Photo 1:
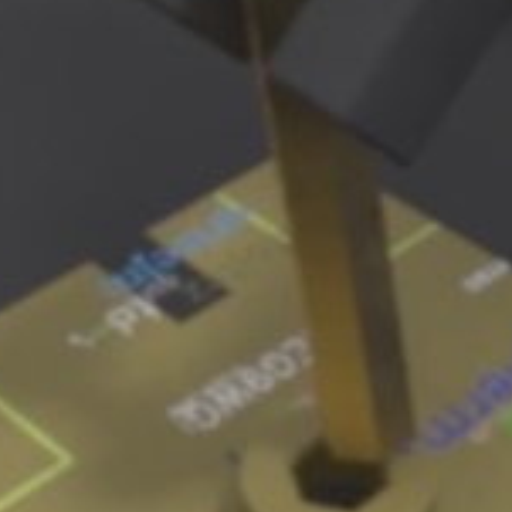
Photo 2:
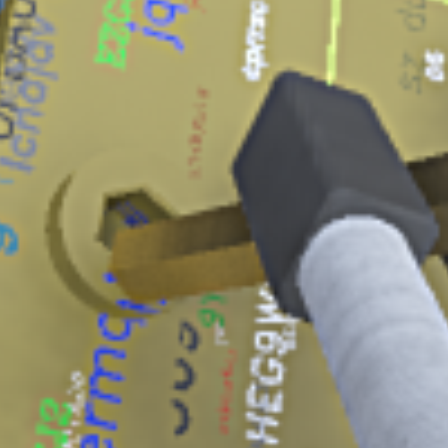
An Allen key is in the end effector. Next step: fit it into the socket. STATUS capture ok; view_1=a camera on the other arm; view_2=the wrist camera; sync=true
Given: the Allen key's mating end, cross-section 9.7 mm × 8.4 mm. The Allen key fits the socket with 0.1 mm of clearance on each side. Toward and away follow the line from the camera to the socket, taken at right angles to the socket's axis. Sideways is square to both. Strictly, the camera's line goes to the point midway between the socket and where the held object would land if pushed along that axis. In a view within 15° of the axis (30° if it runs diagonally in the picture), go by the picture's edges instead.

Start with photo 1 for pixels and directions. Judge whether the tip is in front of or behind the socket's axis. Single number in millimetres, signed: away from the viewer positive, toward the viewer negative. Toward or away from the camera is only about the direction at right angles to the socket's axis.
3.6
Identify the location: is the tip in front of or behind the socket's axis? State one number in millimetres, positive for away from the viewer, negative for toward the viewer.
3.6
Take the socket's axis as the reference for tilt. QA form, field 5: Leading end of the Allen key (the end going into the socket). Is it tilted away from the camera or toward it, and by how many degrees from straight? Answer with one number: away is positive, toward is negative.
-10°
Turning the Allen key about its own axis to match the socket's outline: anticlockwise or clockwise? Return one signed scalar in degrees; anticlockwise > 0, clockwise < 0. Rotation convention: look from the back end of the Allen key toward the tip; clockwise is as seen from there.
3
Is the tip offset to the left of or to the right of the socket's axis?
right
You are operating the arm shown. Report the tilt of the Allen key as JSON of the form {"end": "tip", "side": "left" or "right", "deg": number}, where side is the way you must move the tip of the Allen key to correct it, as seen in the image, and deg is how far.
{"end": "tip", "side": "left", "deg": 9}
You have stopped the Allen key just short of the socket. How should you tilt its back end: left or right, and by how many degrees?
Right, 9°
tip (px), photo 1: (371, 439)
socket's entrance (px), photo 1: (339, 472)
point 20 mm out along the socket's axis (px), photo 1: (341, 317)
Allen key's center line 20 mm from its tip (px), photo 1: (341, 264)
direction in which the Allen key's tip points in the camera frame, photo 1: [0.14, 0.84, 0.53]
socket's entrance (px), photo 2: (139, 227)
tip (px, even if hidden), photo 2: (139, 265)
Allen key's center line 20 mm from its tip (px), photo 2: (246, 243)
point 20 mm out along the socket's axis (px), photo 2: (206, 187)
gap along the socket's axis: 1.0 mm
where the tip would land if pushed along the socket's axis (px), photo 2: (136, 267)
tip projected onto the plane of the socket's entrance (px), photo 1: (370, 446)
